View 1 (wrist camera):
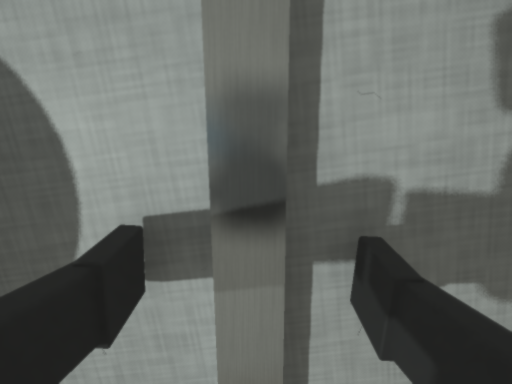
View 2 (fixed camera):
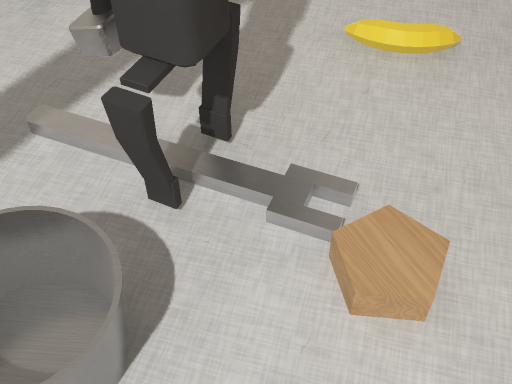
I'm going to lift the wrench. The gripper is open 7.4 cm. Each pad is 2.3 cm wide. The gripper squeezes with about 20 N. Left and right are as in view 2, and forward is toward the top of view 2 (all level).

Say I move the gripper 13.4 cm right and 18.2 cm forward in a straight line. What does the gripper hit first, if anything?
The wrench
